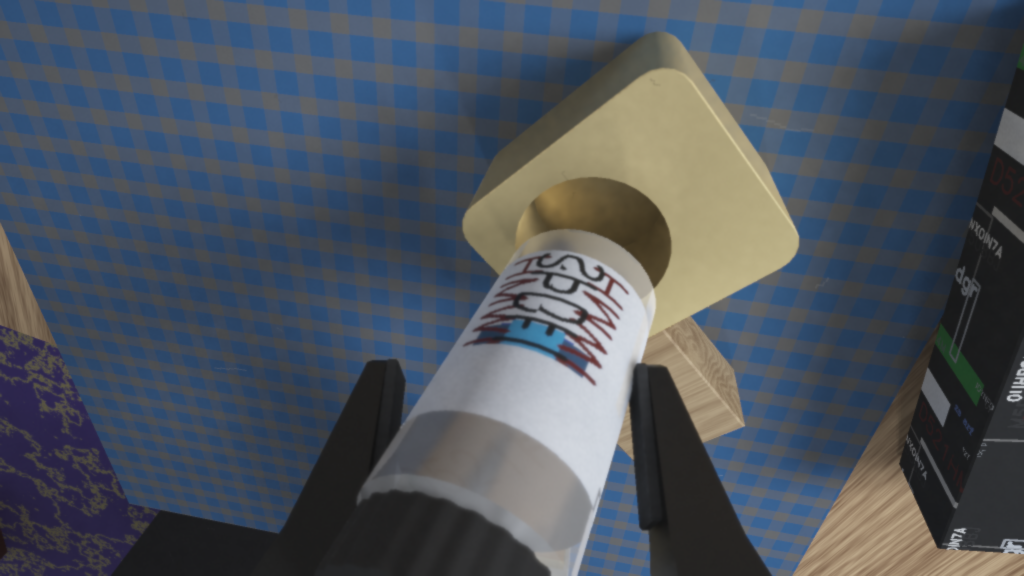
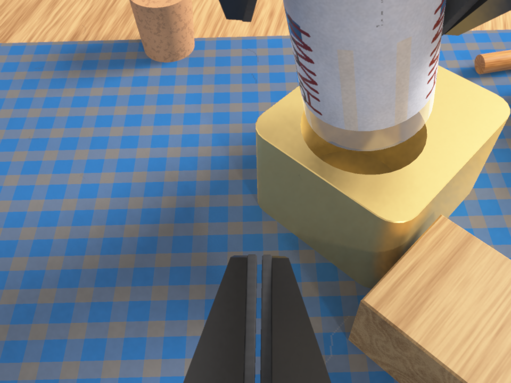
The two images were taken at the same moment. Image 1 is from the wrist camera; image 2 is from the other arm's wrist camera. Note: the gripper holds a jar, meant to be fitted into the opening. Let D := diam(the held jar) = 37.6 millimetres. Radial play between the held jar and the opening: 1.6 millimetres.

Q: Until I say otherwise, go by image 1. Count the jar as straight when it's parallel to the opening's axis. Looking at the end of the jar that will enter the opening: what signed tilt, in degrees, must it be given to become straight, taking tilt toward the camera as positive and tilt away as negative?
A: -5°
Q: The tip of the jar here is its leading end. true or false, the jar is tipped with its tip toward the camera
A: true
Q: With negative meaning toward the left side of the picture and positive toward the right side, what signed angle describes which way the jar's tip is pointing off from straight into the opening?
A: +11°
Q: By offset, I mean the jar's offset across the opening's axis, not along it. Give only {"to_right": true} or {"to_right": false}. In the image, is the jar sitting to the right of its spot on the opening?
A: {"to_right": false}
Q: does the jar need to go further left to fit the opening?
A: no
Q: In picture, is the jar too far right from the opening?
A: No
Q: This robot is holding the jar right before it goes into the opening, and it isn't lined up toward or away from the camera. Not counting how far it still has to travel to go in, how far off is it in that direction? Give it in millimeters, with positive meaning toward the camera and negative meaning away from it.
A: -4.1 mm
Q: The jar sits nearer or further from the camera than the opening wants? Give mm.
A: Further, 4.1 mm.
